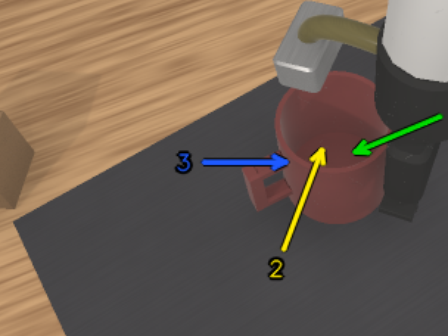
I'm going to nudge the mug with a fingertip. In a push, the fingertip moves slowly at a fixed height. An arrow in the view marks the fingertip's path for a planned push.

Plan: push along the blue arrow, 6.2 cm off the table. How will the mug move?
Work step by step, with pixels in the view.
The push goes from (204, 162) to (285, 162).
In the view, it goes mostly right.
The center of mass is at (328, 157). Projected to the push's height, it's at (327, 137).
The push's line passes below the center of mass.
Pushing right, below the center of mass, turns it counterclockwise.
Answer: It slides, and turns counterclockwise by about 15° (seen from above).
